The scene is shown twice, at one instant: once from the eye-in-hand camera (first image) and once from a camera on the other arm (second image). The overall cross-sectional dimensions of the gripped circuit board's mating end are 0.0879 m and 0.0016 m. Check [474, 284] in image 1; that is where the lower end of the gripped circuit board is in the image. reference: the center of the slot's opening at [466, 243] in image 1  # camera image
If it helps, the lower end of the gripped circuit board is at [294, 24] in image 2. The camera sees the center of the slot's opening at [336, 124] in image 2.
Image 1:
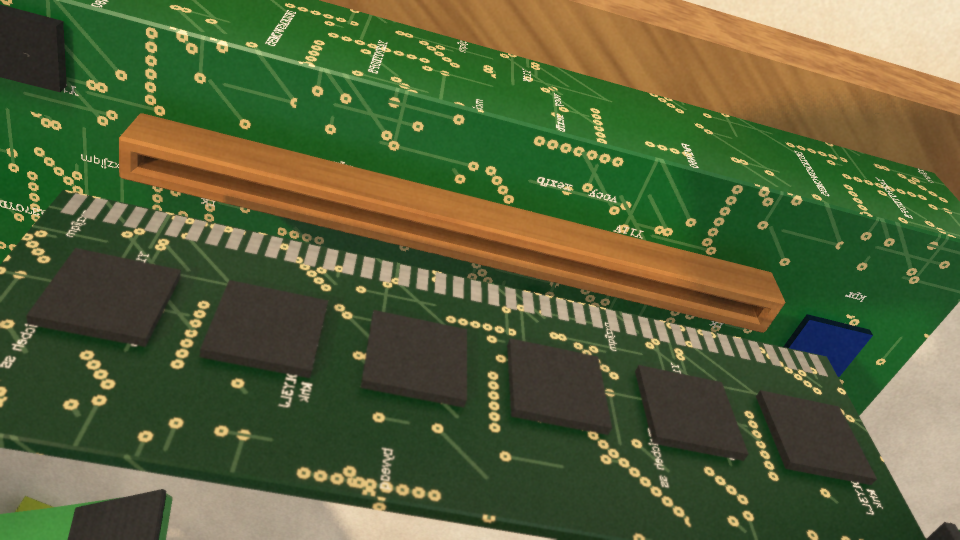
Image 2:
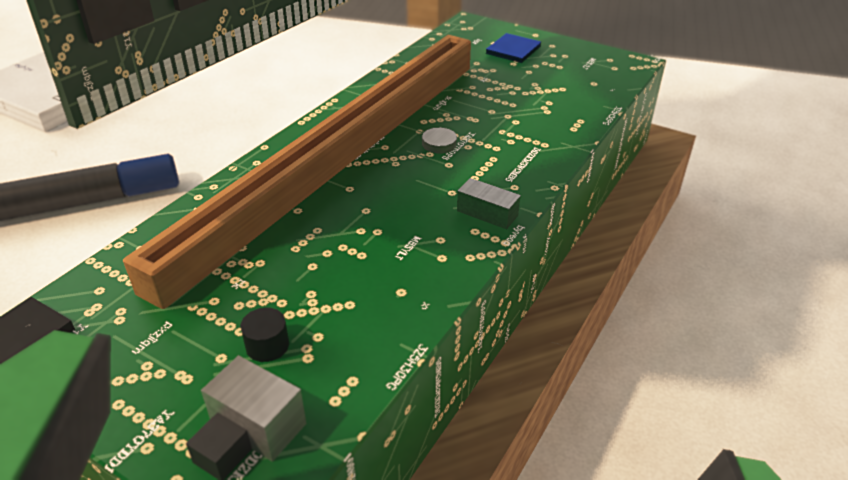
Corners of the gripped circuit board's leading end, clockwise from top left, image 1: [85, 193], [810, 351], [803, 361], [86, 205]
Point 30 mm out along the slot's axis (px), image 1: [455, 409]
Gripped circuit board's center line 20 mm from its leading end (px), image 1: [475, 419]
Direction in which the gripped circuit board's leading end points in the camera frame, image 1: [0.00, -0.60, 0.80]
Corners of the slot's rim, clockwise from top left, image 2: [153, 248], [447, 42], [454, 43], [163, 252]
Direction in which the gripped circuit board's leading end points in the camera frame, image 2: [-0.01, 0.79, 0.61]
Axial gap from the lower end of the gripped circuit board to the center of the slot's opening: 17 mm
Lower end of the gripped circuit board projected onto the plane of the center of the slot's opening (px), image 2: [305, 114]
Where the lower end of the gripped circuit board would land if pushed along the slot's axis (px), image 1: [478, 201]
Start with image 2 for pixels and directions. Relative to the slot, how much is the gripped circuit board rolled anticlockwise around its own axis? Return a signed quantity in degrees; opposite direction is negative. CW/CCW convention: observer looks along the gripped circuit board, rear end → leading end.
0
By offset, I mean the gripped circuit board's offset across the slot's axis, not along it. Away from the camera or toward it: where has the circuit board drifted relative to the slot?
Away from it
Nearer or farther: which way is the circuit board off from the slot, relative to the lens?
Farther
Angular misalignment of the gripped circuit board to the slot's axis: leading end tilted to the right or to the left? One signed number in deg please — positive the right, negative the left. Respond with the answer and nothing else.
0
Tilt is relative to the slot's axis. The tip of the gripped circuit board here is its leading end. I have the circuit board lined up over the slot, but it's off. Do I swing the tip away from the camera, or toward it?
Away from the camera.
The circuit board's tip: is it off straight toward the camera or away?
Toward, by 2°.
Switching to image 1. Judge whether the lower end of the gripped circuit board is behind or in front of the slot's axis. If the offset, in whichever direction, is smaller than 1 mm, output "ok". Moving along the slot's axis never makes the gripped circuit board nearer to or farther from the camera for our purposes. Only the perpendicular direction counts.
In front
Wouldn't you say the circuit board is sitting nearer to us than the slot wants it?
Yes
